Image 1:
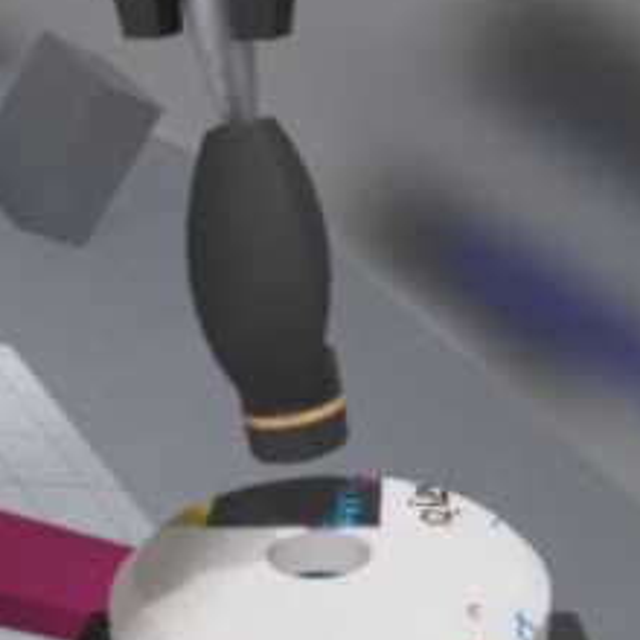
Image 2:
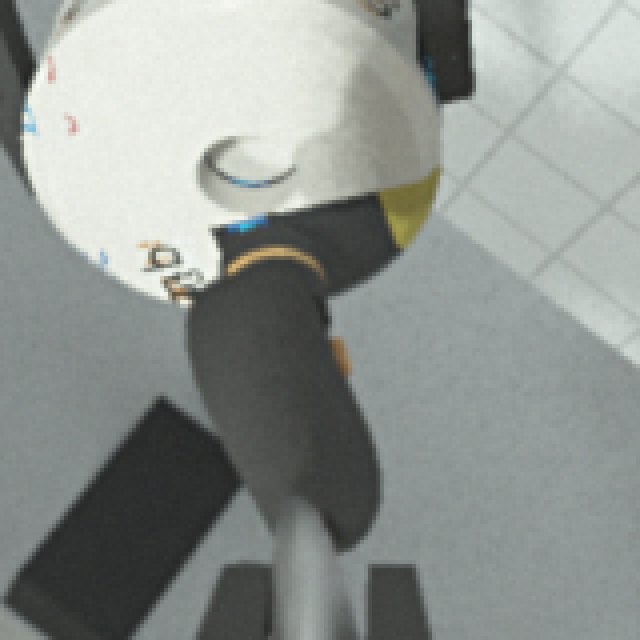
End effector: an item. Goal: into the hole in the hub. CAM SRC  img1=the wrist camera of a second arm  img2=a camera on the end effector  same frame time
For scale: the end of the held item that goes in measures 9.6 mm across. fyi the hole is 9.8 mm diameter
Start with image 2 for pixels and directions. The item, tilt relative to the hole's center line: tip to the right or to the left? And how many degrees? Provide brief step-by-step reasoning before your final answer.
Tip at (269, 263)
30 mm back along its center line: (301, 512)
If it were straight, that would be at (238, 518)
The difference has a component of 61.7 px to the right
At about 12.96 px/mm, that's 61.7 / 12.96 = 4.8 mm
Its tail end leans asin(4.8 / 30) = 9° that way, so its tip points to the left
=> 9° left
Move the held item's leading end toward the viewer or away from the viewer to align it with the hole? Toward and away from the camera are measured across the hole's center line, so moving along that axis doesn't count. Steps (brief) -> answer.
Image 2: tip at (269, 263), hole at (247, 178)
Image 1: tip at (300, 445), hole at (319, 551)
Let g be the gap along the axis, d the offset away from image 2's camera, and s the offset to the right in image 2
s ≈ 3.2 mm
In image 2 it looks 7.6 mm out along the axis: 0.62 g + 0.79 d - 0.01 s = 7.6
In image 1 it looks 10.0 mm out along the axis: 0.88 g + 0.41 d + 0.23 s = 10.0
Solving: g = 9.5 mm, d = 2.2 mm
=> toward
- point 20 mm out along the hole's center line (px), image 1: (316, 350)
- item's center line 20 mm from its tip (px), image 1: (262, 242)
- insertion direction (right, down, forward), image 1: [0.00, 0.97, 0.26]
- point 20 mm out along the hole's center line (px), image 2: (226, 319)
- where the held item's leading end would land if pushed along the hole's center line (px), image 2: (277, 200)
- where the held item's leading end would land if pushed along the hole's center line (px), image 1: (302, 534)
